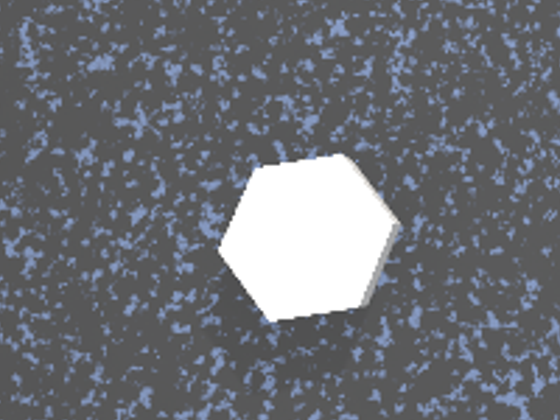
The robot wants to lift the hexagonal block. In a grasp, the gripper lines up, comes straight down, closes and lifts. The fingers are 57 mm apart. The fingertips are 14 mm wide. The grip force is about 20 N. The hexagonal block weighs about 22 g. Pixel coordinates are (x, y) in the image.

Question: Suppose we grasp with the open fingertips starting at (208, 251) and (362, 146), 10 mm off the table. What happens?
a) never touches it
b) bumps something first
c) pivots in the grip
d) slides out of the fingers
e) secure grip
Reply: e
